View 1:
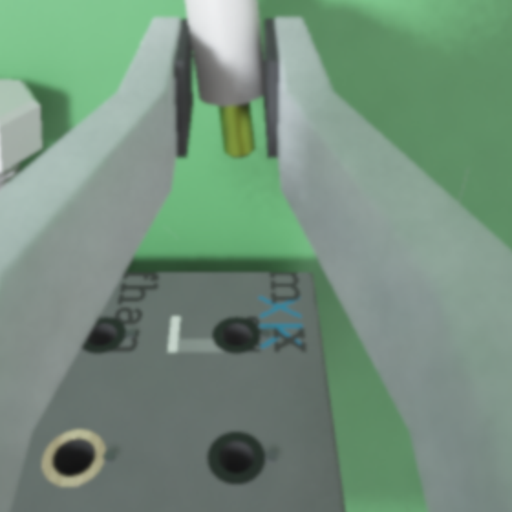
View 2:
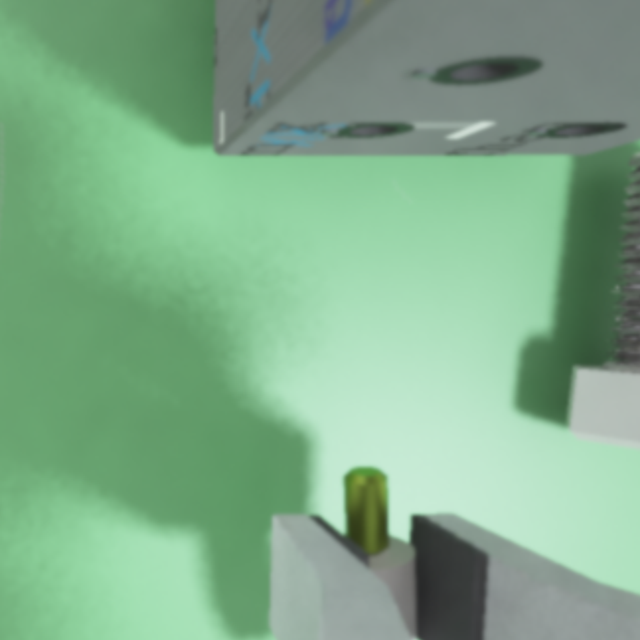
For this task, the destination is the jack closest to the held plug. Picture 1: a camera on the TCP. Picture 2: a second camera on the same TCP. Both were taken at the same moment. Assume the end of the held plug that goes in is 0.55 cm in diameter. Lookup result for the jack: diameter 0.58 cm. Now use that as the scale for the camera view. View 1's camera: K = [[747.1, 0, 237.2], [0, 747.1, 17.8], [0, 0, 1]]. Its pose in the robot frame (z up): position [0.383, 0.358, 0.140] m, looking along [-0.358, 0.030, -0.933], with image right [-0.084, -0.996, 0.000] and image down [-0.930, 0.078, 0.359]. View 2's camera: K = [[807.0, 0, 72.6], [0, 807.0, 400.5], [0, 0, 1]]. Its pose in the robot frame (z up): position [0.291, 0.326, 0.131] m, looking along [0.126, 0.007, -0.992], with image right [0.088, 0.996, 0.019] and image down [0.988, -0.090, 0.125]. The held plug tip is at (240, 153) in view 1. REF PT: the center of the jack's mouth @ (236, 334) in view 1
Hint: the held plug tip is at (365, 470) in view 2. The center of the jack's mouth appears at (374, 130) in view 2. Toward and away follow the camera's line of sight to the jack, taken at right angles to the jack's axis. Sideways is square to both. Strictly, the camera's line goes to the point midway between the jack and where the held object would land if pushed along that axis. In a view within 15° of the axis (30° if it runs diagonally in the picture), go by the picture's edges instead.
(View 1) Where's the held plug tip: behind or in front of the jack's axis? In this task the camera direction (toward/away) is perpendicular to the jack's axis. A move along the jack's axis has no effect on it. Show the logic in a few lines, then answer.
View 1: tip at (240, 153), jack at (236, 334)
View 2: tip at (365, 470), jack at (374, 130)
Let g be the gap along the axis, d the offset away from view 1's camera, and s the offset to the right in view 1
s ≈ 0.6 mm
In view 1 it looks 28.5 mm out along the axis: 0.72 g + 0.7 d = 28.5
In view 2 it looks 41.5 mm out along the axis: 0.98 g + 0.17 d - 0.07 s = 41.5
Solving: g = 43.0 mm, d = -3.5 mm
Answer: in front
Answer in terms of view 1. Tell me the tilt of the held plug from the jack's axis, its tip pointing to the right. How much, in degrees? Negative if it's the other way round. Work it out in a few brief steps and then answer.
Tip at (240, 153)
20 mm back along its center line: (226, 41)
If it were straight, that would be at (240, 45)
The difference has a component of 13.9 px to the left
At about 6.15 px/mm, that's 13.9 / 6.15 = 2.3 mm
Its rear end leans asin(2.3 / 20) = 7° that way, so its tip points to the right
Answer: 7
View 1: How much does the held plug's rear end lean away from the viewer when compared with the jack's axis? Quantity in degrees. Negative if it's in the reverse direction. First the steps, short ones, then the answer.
Tip at (240, 153)
20 mm back along its center line: (226, 41)
If it were straight, that would be at (240, 45)
The difference has a component of 5.6 px away from the viewer
At about 2.41 px/mm, that's 5.6 / 2.41 = 2.3 mm
Its rear end leans asin(2.3 / 20) = 7° that way, so its tip points toward the viewer
Answer: 7
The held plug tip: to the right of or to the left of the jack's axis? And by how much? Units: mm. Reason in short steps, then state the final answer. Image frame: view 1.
Tip at (240, 153), jack at (236, 334)
Gap along the axis ≈ 42.9 mm
Pushed straight in, it lands at (239, 347)
Its miss has a component of 3.3 px to the right
Scale that way ≈ 5.17 px/mm
Offset = 3.3 / 5.17 = 0.6 mm
Answer: 0.6 mm right
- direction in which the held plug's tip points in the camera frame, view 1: [0.11, 0.96, 0.25]
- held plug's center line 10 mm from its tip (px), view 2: (367, 542)
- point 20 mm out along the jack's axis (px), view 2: (367, 291)
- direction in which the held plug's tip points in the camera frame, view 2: [-0.11, -0.96, -0.24]
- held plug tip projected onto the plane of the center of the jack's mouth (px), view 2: (379, 124)
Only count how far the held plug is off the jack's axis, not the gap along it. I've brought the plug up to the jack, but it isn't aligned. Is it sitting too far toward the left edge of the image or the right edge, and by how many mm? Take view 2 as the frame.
The right edge, 0.6 mm
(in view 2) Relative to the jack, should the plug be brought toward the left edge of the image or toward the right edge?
It should be brought toward the left edge.
